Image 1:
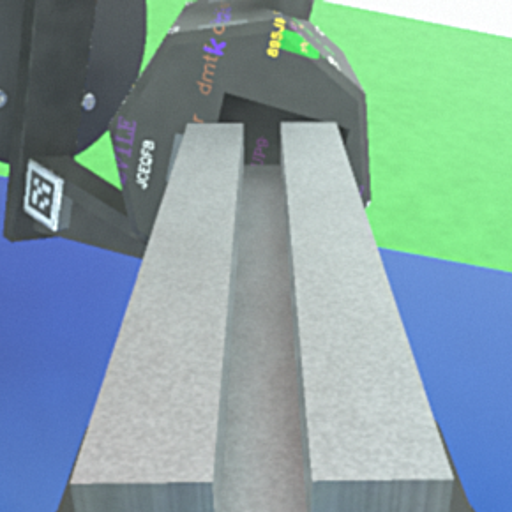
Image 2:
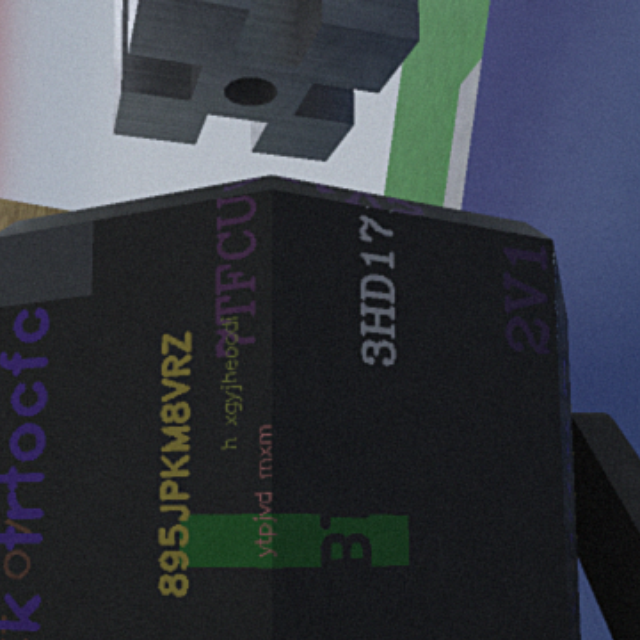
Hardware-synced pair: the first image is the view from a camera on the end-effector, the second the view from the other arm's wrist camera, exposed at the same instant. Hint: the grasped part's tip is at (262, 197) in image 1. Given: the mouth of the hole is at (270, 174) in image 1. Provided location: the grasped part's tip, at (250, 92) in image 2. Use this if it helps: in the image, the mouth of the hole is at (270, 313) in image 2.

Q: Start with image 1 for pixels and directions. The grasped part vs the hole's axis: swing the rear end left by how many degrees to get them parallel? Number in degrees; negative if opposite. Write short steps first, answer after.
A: Leading end at (262, 197)
50 mm back along its center line: (263, 291)
If it were straight, that would be at (265, 294)
The difference has a component of 1.9 px left
At about 6.17 px/mm, that's 1.9 / 6.17 = 0.3 mm
Its rear end leans asin(0.3 / 50) = 0° that way
Final answer: 0
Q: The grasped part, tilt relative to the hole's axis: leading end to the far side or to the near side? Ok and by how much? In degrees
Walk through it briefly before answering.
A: If it were straight, the grasped part would be seen about 18° from end-on
It's seen about 17° from end-on
Its rear end leans 18 - 17 = 1° to the near side, so its leading end points to the far side
Final answer: 1° to the far side
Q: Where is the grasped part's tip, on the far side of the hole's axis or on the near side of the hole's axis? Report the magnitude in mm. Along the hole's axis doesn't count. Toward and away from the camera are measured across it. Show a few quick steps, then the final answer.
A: Image 1: leading end at (262, 197), hole at (270, 174)
Image 2: leading end at (250, 92), hole at (270, 313)
Let g be the gap along the axis, d the offset away from image 1's camera, and s the offset to the right in image 1
s ≈ -2.0 mm
In image 1 it looks 4.4 mm out along the axis: 0.28 g + 0.96 d + 0.02 s = 4.4
In image 2 it looks 26.3 mm out along the axis: 0.96 g - 0.08 d - 0.26 s = 26.3
Solving: g = 26.6 mm, d = -3.1 mm
Final answer: 3.1 mm to the near side
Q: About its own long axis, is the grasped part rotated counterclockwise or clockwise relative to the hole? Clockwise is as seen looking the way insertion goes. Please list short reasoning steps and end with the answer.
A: Across its leading end, its midline runs from (192, 197) to (333, 196)
Matched to the hole, that would run from (193, 177) to (329, 215)
So it's rolled about 16° counterclockwise
Final answer: Counterclockwise
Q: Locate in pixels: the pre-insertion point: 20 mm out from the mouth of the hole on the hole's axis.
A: (271, 201)
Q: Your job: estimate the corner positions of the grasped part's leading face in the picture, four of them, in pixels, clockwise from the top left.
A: (187, 123), (335, 122), (330, 263), (196, 264)
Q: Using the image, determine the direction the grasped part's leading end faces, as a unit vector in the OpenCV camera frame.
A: [-0.02, -0.56, 0.83]
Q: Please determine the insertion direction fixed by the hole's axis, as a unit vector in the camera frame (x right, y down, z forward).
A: [-0.02, -0.57, 0.82]
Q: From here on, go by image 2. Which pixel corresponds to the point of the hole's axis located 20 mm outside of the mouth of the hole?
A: (270, 155)
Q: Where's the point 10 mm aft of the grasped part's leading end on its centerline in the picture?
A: (250, 14)
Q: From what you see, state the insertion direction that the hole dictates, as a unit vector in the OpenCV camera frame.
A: [0.00, 0.99, -0.11]
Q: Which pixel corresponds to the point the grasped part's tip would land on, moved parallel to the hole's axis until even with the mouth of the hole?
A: (250, 307)
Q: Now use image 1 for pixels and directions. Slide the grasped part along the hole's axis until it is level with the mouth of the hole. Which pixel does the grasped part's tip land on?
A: (261, 162)
